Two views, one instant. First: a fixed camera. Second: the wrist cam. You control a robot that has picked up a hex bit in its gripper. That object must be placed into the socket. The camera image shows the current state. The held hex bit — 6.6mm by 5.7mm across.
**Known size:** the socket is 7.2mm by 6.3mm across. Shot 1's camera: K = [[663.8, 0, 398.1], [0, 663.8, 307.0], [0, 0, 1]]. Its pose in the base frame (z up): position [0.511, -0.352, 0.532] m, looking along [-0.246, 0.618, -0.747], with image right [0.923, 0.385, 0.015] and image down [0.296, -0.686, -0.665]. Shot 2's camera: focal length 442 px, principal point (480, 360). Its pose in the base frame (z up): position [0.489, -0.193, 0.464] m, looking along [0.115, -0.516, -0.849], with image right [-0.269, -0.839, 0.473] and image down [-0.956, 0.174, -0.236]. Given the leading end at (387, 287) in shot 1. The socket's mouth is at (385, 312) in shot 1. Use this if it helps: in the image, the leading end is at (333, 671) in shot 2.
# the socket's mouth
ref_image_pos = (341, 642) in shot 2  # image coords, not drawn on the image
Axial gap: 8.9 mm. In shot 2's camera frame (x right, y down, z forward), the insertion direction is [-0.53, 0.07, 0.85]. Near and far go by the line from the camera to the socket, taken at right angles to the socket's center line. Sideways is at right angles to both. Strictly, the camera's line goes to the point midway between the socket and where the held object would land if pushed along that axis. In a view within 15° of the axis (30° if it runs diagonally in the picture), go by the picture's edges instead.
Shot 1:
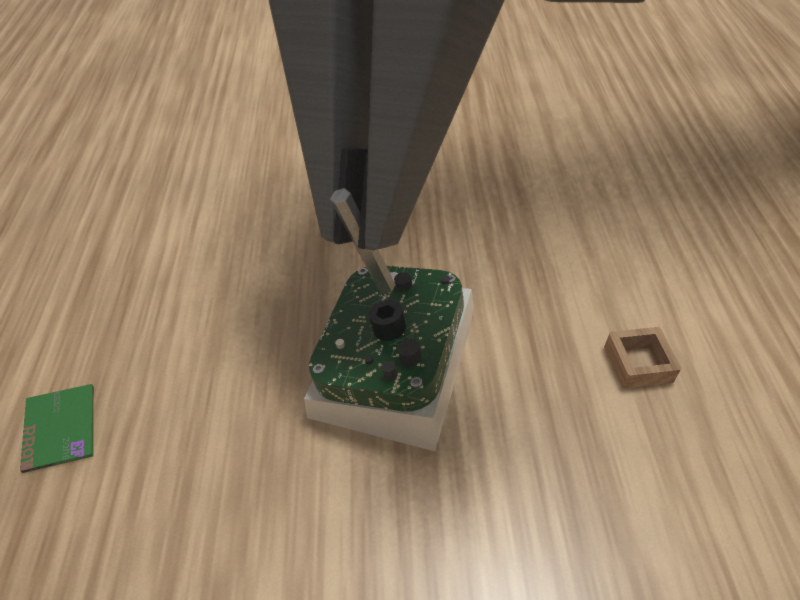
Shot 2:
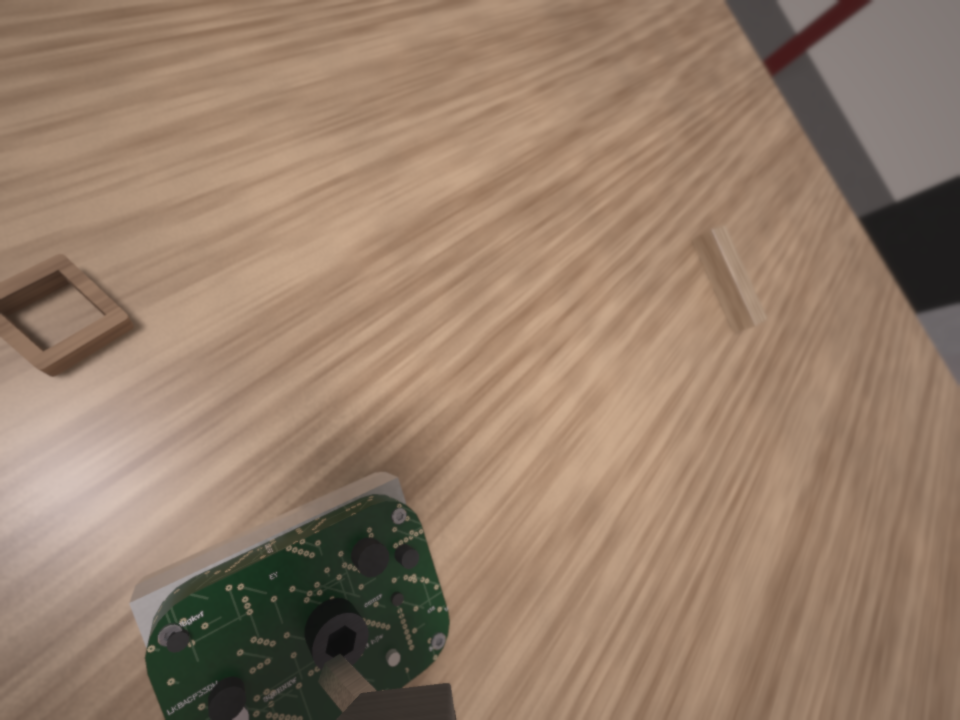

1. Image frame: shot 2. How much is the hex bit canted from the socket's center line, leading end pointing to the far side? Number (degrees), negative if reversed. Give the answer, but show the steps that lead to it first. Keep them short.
Leading end at (333, 671)
10 mm back along its center line: (357, 697)
If it were straight, that would be at (347, 700)
The difference has a component of 5.6 px to the far side
At about 4.91 px/mm, that's 5.6 / 4.91 = 1.1 mm
Its tail end leans asin(1.1 / 10) = 6° that way, so its leading end points to the near side
Answer: -6
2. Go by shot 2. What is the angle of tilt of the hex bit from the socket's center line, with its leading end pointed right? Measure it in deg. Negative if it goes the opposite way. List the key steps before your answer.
Leading end at (333, 671)
10 mm back along its center line: (357, 697)
If it were straight, that would be at (347, 700)
The difference has a component of 10.4 px right
At about 6.6 px/mm, that's 10.4 / 6.6 = 1.6 mm
Its tail end leans asin(1.6 / 10) = 9° that way, so its leading end points left
Answer: -9
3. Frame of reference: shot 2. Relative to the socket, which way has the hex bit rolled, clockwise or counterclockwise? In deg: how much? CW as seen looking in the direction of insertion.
9° clockwise
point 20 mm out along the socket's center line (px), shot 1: (375, 271)
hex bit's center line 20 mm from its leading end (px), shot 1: (368, 251)
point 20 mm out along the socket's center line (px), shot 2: (370, 694)
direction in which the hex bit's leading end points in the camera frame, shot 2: [-0.68, 0.02, 0.73]
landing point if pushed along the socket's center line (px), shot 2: (323, 649)
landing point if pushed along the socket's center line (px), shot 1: (391, 304)
